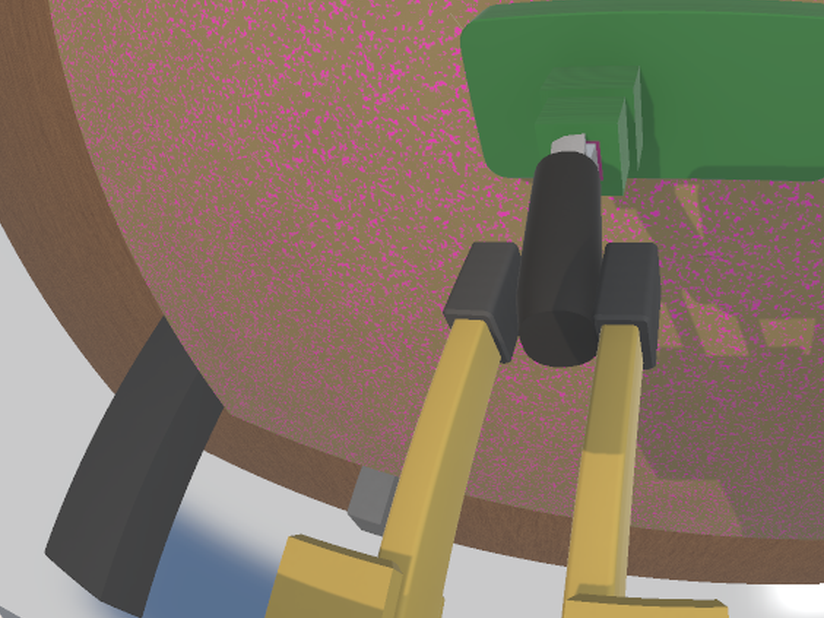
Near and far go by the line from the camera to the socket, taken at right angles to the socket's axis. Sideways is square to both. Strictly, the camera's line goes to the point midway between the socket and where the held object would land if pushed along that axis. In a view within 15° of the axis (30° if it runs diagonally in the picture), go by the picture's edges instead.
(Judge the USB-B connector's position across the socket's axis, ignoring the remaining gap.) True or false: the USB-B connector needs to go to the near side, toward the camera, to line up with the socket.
False
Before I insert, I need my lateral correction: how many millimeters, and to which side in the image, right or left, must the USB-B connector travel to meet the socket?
3 mm, right
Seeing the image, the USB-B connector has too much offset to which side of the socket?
The left
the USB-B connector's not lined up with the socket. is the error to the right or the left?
to the left
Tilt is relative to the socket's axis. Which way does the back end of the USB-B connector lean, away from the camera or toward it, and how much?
Toward the camera, 4 degrees.
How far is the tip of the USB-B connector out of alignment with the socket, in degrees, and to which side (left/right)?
8 degrees, left
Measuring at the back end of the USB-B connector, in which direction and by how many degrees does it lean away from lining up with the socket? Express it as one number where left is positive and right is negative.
-8°
